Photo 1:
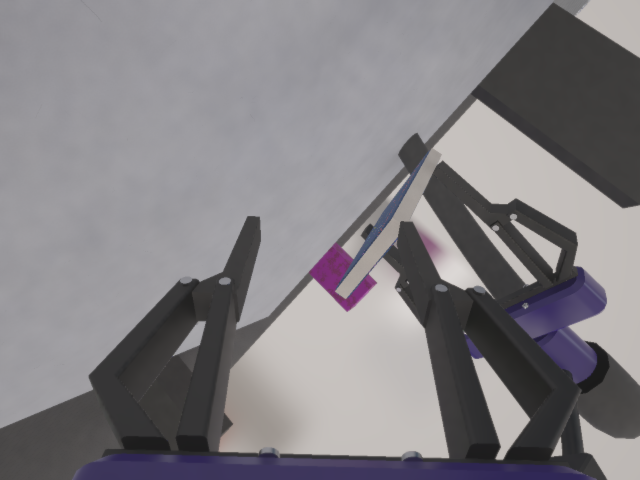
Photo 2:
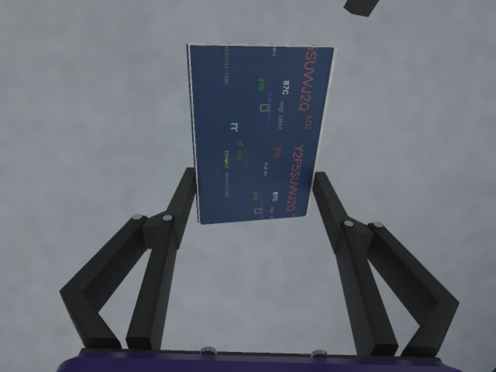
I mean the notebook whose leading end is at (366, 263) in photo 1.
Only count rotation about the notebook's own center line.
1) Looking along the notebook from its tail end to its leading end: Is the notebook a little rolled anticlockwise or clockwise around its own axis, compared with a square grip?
Clockwise
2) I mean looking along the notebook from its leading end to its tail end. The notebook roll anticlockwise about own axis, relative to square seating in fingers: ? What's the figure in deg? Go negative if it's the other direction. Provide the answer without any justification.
10
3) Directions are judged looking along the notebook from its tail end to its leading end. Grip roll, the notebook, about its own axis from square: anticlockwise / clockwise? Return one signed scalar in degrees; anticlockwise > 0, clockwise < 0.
-10
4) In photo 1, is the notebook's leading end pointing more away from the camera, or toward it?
Toward
